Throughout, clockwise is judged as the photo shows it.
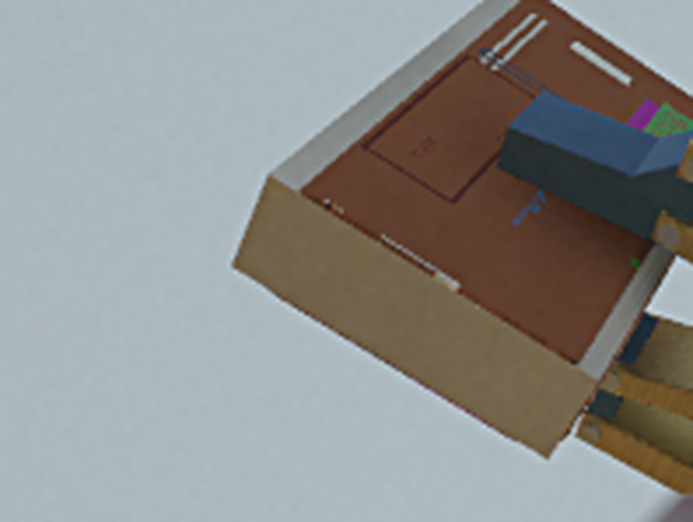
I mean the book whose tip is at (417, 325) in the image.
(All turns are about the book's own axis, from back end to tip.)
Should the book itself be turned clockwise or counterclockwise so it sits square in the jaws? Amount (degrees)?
Counterclockwise, 9°
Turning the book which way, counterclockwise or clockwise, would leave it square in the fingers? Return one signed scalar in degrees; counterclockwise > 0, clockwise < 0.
9
